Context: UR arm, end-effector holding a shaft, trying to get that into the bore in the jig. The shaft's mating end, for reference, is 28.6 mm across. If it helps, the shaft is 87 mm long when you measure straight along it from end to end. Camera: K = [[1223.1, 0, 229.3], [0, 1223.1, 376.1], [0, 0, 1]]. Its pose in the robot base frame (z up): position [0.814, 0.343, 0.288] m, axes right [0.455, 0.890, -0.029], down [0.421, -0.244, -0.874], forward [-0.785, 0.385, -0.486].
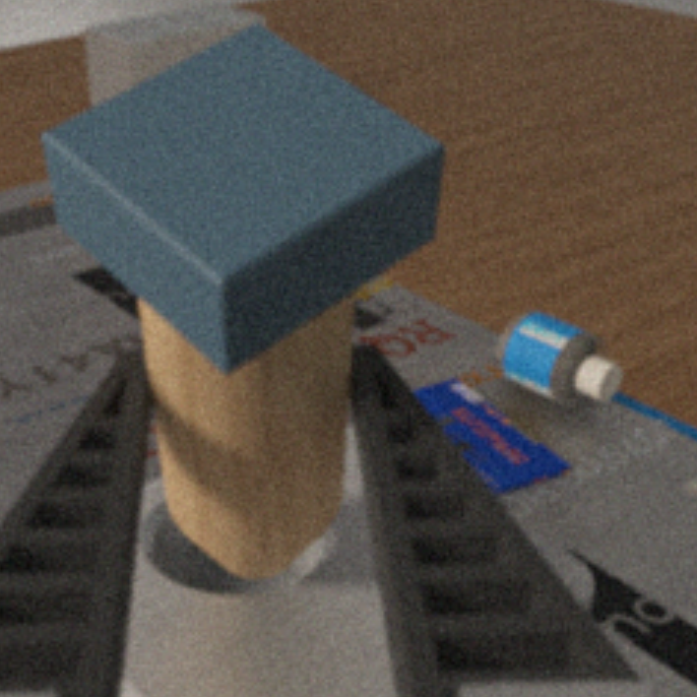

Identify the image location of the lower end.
(257,541)
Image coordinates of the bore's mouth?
(238,532)
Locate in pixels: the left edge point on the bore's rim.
(152,534)
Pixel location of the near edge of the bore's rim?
(239,587)
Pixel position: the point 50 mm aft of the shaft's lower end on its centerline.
(249,348)
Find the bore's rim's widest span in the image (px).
173 px
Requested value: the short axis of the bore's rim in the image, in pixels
103 px
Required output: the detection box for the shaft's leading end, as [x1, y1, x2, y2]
[214, 505, 300, 578]
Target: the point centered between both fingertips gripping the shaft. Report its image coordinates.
(250,370)
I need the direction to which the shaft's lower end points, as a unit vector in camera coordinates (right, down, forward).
[0.04, 0.64, 0.77]
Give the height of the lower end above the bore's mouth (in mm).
3.6 mm
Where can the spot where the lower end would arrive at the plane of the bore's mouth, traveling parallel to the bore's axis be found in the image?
(257,558)
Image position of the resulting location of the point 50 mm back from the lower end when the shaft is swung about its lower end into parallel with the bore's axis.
(251,273)
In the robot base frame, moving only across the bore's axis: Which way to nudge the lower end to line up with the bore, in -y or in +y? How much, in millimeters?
+y, 0.5 mm
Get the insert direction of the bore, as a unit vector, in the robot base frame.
[0.00, 0.00, -1.00]
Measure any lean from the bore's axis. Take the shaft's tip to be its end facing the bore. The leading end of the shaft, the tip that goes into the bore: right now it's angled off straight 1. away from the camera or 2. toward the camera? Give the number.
1
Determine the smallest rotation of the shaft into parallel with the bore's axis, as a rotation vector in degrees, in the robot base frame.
[-10, -18, 0]
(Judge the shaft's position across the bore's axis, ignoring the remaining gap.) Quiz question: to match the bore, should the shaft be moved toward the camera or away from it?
Away from it
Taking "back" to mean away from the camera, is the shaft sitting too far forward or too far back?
too far forward
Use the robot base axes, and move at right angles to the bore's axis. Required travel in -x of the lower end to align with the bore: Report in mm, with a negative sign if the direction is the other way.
8.1
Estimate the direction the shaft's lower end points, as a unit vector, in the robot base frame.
[-0.31, 0.17, -0.93]
